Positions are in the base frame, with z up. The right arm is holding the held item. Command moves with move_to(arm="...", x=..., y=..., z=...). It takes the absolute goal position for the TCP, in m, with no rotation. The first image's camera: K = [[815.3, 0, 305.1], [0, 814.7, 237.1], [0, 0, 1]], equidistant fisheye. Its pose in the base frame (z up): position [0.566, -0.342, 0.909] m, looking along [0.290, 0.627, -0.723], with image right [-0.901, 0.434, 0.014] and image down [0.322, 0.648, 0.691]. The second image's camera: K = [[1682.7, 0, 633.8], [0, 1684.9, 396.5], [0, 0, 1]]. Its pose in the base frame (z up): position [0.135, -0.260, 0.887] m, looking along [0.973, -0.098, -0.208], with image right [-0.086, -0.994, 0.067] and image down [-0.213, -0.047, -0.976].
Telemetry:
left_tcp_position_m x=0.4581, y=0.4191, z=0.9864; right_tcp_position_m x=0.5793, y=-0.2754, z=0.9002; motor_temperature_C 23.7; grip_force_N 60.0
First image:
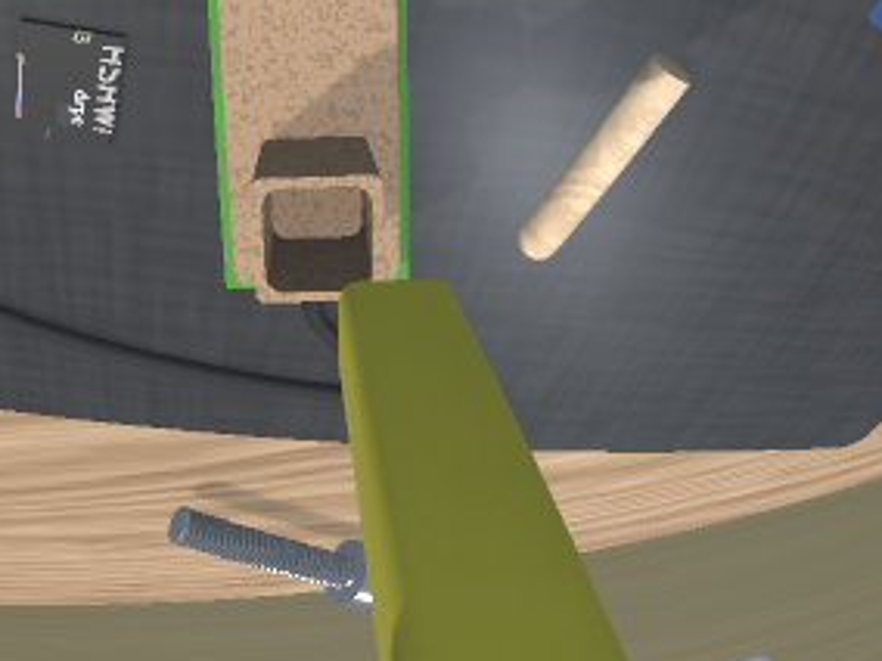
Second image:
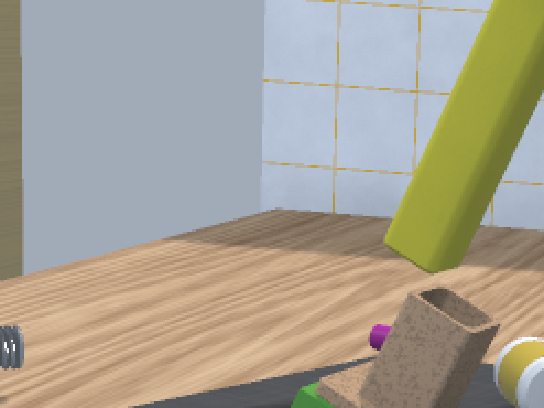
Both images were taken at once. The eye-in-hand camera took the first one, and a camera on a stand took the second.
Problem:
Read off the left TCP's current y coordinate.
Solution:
0.4191 m
